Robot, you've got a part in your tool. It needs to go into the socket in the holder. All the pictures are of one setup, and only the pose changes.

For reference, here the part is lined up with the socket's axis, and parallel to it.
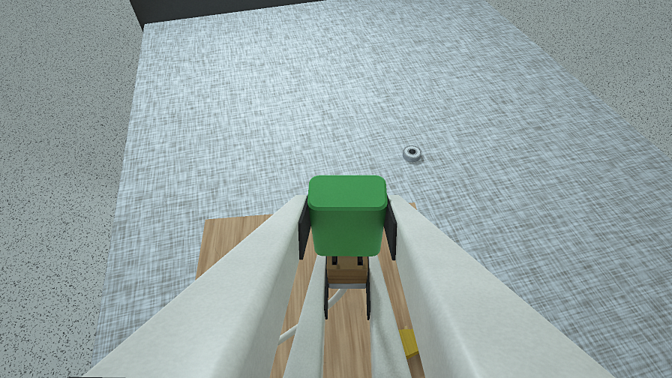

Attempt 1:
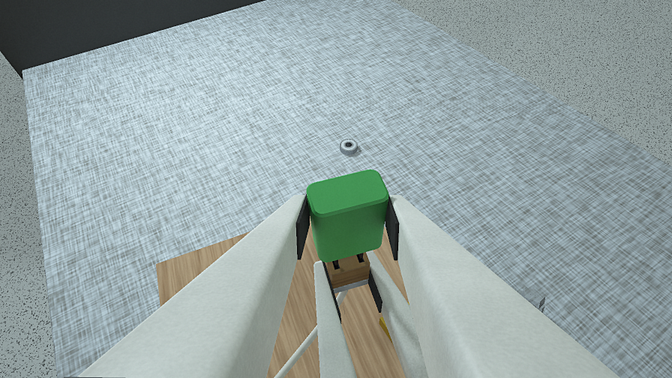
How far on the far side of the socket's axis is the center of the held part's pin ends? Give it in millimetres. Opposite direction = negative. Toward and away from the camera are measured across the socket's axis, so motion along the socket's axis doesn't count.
0
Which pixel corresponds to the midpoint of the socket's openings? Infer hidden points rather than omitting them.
(347, 259)
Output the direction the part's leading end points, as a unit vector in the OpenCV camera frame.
[0.02, 0.60, 0.80]

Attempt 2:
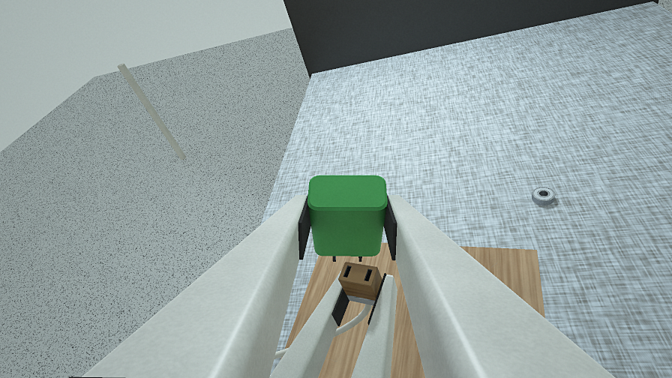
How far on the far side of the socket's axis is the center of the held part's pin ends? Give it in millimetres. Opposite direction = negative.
-7
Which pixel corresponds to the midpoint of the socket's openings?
(357, 273)
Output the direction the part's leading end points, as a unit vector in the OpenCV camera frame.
[0.02, 0.60, 0.80]

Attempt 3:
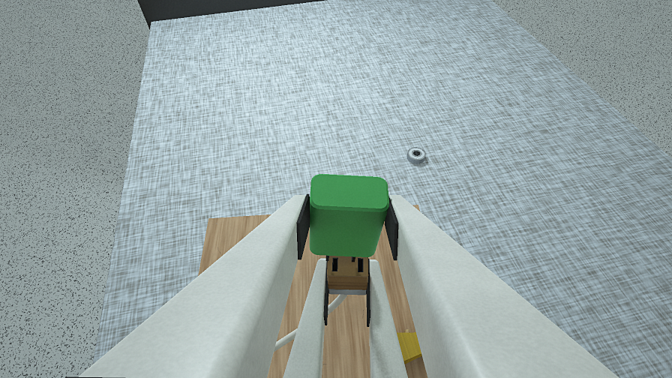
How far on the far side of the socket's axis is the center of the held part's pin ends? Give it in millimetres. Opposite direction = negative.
3
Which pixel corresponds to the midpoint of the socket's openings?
(347, 264)
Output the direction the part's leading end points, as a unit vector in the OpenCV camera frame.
[-0.06, 0.60, 0.80]

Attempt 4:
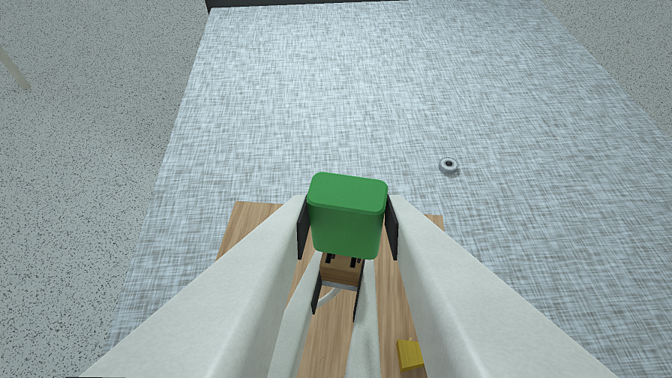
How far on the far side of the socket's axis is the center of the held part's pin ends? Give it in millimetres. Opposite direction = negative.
-1
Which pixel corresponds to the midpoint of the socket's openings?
(341, 258)
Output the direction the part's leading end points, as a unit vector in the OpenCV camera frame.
[0.02, 0.59, 0.80]

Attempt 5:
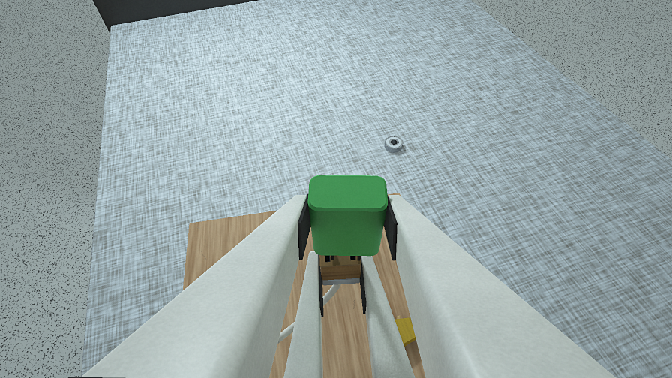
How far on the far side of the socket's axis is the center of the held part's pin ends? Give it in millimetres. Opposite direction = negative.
-1
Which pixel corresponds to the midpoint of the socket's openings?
(339, 254)
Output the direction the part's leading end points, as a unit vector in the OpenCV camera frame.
[0.01, 0.59, 0.81]

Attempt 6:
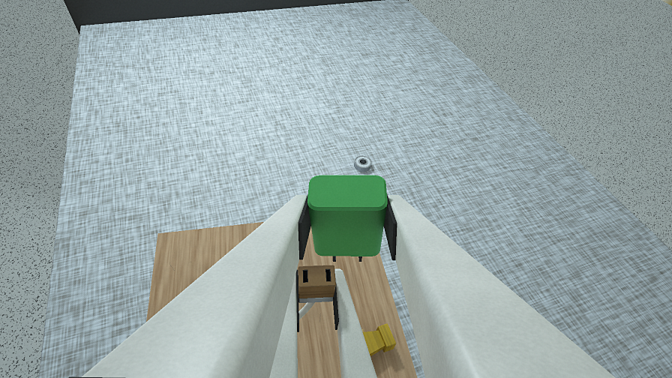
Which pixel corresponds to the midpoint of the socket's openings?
(316, 275)
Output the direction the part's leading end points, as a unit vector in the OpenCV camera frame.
[0.02, 0.60, 0.80]

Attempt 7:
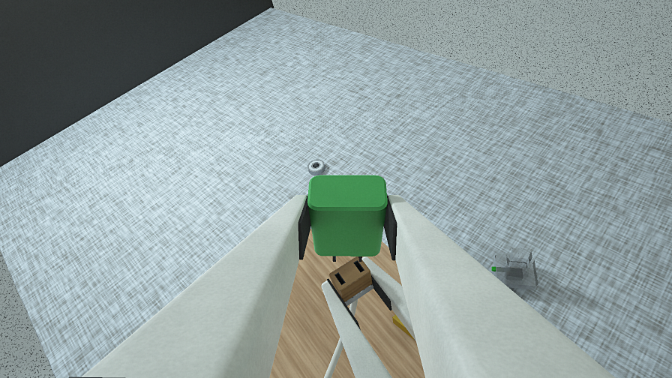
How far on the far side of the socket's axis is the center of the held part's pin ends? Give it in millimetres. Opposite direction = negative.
-4
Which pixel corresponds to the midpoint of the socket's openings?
(349, 272)
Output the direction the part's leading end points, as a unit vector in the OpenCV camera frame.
[0.02, 0.60, 0.80]
